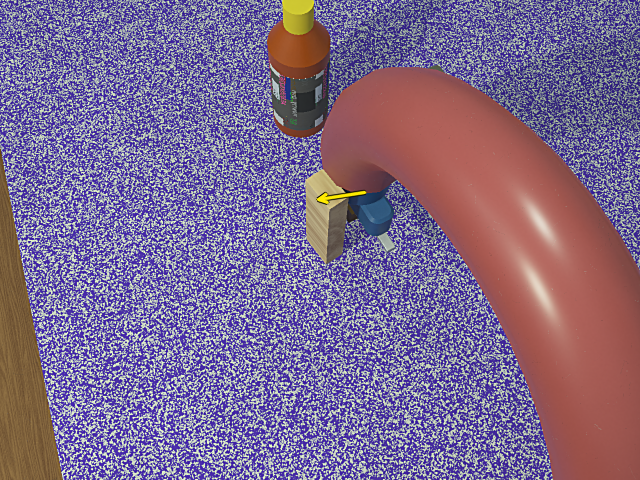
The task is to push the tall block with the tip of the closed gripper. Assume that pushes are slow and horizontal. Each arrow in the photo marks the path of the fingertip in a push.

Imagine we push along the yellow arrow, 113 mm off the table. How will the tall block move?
It starts to tip over.
